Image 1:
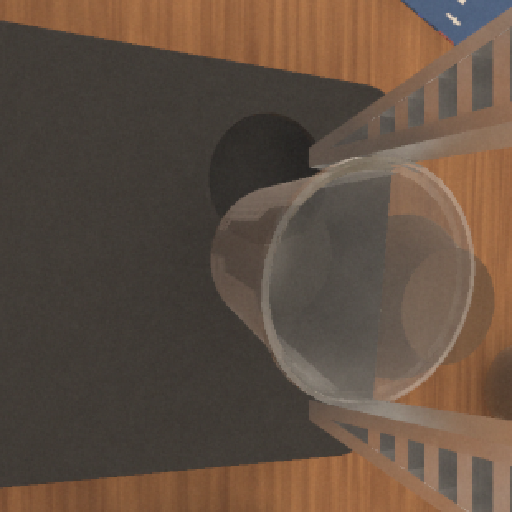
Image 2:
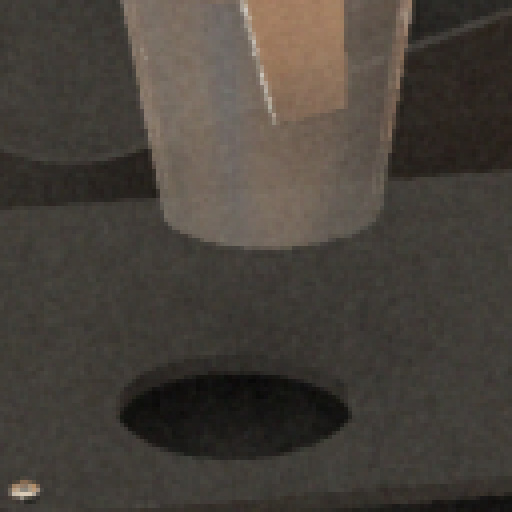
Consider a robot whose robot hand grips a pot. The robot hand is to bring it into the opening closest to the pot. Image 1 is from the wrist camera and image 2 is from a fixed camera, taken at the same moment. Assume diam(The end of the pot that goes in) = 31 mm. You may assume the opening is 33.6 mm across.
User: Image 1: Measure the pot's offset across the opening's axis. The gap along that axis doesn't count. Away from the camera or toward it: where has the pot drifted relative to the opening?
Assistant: Toward it
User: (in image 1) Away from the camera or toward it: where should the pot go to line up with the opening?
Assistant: Away from it
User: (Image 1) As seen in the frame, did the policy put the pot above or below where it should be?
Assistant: Below
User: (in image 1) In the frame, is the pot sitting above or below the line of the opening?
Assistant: Below
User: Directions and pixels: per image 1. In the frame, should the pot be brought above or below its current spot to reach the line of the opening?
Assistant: Above
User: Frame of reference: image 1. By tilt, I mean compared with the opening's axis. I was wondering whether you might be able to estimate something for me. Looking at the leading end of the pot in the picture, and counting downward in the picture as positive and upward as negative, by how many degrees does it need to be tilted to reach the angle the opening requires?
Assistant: +3°
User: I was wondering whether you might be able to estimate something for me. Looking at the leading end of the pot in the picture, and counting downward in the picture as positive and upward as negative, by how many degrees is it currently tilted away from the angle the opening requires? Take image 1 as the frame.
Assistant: -3°
